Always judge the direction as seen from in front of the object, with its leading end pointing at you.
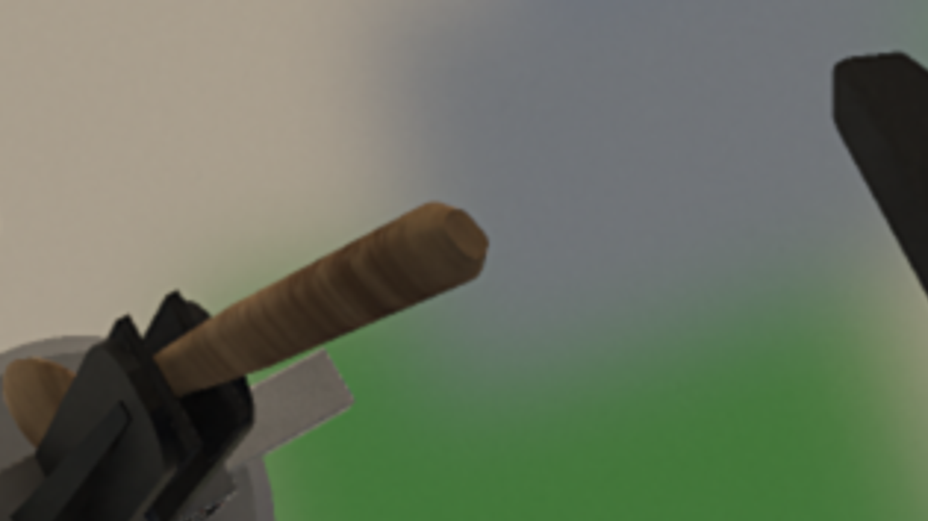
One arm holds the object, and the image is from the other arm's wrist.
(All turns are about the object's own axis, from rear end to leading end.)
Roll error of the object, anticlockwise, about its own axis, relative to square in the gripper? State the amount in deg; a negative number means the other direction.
17

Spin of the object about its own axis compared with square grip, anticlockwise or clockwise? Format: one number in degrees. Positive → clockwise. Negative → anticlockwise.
-17
